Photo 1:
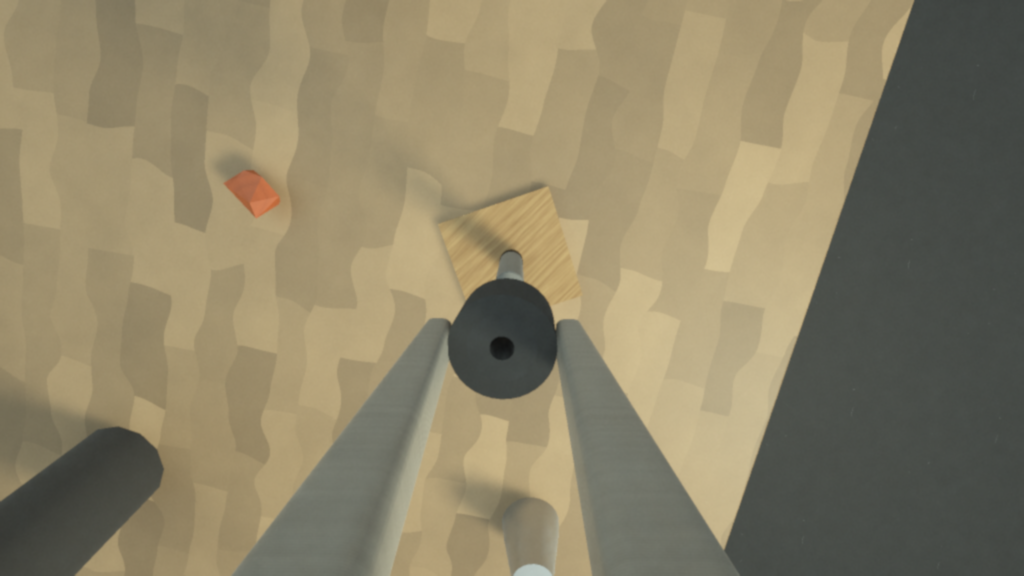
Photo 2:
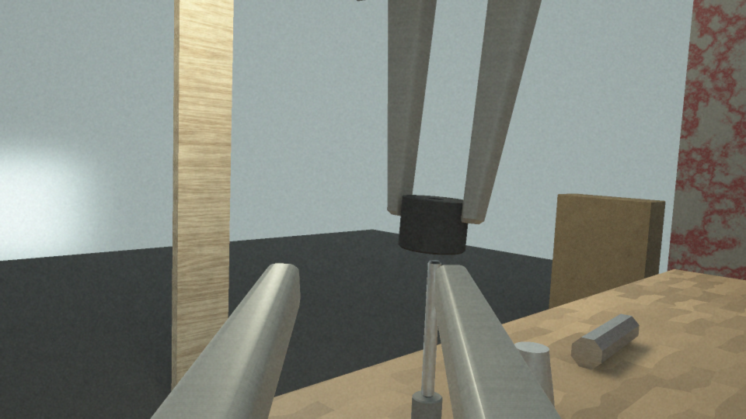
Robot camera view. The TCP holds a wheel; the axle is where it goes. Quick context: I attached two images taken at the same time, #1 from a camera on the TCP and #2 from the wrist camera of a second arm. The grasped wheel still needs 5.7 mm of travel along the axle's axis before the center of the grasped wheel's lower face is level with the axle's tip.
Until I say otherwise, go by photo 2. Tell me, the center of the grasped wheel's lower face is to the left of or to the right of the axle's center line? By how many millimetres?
Left, 1.7 mm

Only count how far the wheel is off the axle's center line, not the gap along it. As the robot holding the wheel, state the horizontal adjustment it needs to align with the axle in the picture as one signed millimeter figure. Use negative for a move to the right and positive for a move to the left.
-1.7 mm

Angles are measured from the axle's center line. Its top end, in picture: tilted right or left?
right

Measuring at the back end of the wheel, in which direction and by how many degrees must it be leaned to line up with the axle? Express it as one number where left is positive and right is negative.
+2°

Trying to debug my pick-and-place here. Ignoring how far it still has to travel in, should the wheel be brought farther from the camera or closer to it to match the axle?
Farther

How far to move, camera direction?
2.2 mm away from the camera.

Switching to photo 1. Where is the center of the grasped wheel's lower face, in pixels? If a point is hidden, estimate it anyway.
(507, 323)

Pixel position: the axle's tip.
(505, 326)

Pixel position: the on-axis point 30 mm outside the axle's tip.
(503, 361)

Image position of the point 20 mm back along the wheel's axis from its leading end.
(502, 345)

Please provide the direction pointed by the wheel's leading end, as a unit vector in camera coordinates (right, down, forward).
[0.05, -0.21, 0.98]

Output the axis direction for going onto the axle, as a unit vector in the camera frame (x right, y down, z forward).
[0.01, -0.20, 0.98]

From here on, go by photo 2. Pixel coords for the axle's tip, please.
(434, 260)

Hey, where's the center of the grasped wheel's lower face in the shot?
(431, 248)

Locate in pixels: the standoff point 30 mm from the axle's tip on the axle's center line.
(438, 192)

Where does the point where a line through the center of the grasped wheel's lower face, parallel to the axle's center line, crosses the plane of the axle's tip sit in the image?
(430, 261)

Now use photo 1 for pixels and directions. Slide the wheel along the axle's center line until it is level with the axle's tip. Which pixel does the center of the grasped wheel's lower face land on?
(507, 318)

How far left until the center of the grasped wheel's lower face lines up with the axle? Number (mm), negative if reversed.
0.3
